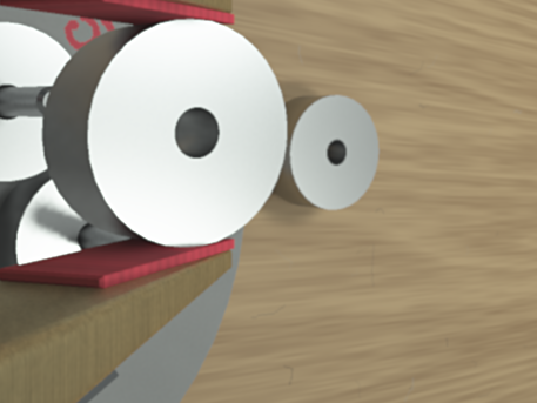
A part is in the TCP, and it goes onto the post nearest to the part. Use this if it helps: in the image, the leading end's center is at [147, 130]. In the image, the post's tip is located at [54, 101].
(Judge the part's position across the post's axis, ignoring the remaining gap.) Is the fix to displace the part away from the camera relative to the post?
Yes

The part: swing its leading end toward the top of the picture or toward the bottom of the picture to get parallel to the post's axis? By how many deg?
0 degrees

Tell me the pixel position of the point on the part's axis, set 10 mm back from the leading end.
[179, 132]

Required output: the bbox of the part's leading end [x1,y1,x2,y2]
[41, 25, 234, 236]

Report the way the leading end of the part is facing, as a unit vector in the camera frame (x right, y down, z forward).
[-0.75, 0.00, 0.66]

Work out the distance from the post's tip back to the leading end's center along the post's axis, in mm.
42.4

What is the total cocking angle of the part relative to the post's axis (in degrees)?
2
